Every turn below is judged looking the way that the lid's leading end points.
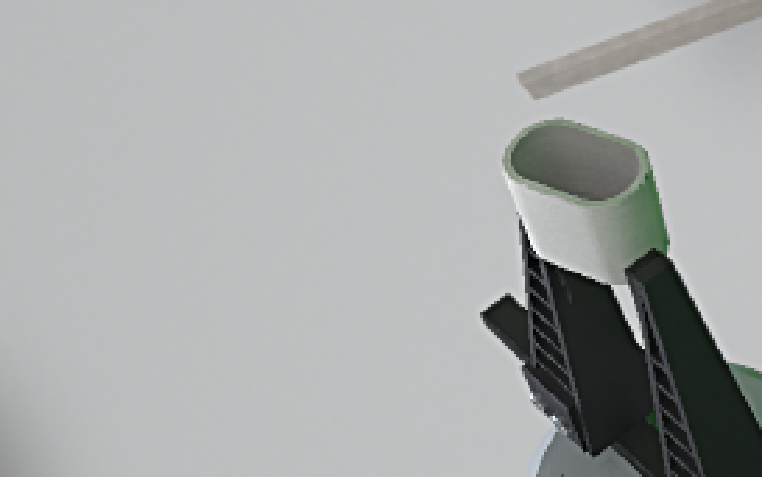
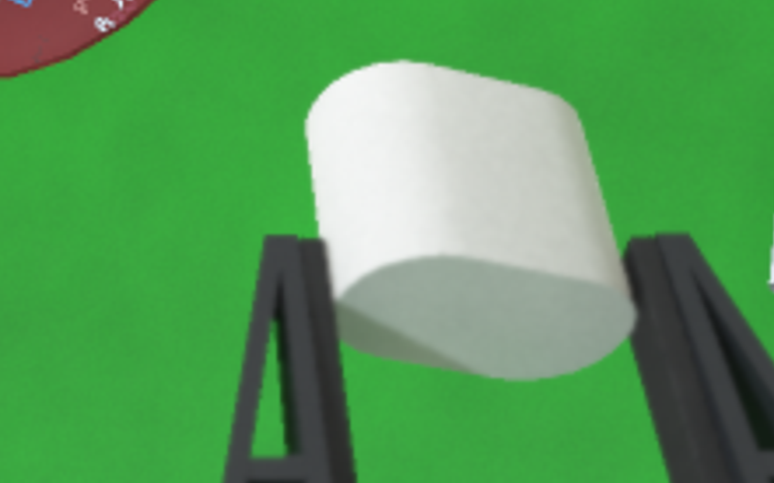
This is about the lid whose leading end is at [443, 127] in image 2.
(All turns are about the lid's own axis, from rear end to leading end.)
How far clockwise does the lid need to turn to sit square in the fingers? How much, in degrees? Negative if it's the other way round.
-18.6
